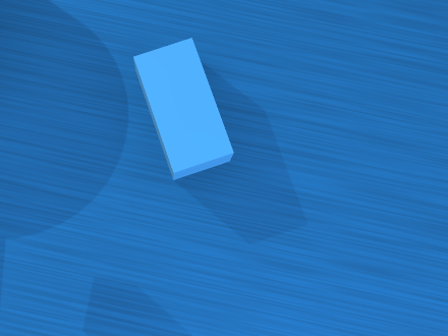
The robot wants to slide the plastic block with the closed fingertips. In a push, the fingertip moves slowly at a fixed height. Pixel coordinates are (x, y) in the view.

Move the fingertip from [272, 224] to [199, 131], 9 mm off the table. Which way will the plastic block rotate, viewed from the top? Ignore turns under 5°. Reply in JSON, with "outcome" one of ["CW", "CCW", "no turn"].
{"outcome": "no turn"}
